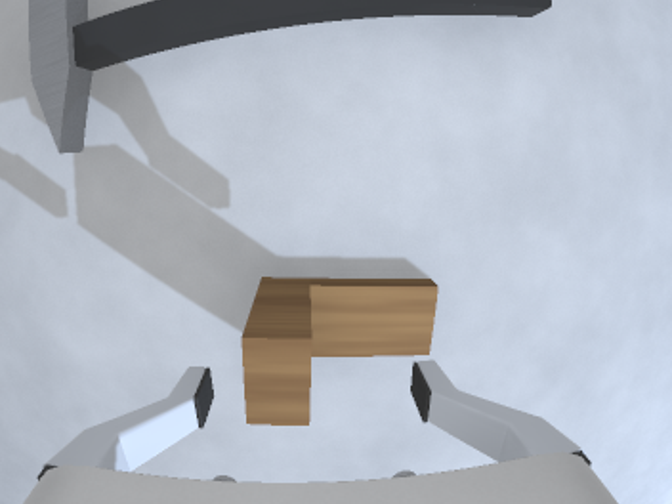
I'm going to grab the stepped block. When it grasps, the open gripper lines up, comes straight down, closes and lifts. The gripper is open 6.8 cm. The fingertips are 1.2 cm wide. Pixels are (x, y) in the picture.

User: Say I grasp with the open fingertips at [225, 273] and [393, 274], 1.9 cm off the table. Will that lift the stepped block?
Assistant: No
